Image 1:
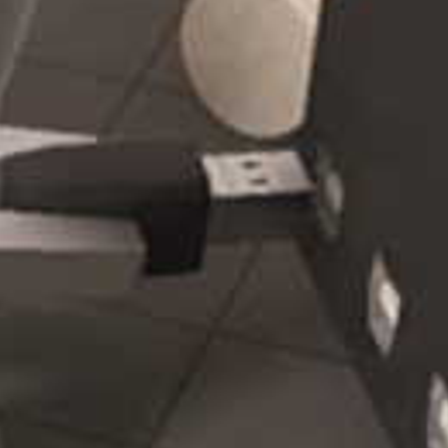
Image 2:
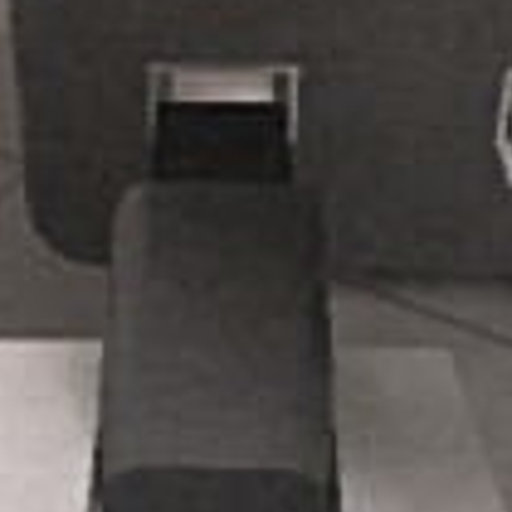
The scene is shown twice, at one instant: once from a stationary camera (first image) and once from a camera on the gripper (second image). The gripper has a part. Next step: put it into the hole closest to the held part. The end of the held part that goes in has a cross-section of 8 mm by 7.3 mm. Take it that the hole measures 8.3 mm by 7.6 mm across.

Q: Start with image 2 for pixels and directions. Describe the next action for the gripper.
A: It's lined up and straight, so slide it straight in.
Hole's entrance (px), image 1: [327, 197]
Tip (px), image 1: [301, 198]
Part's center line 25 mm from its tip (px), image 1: [81, 211]
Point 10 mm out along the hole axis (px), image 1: [240, 202]
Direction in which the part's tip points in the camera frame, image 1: [0.99, -0.07, 0.08]
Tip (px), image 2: [222, 149]
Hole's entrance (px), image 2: [222, 123]
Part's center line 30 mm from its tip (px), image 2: [214, 499]
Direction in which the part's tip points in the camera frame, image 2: [0.02, -0.68, 0.73]
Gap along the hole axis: 3.0 mm
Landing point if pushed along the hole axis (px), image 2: [222, 122]
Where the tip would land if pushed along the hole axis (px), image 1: [328, 196]
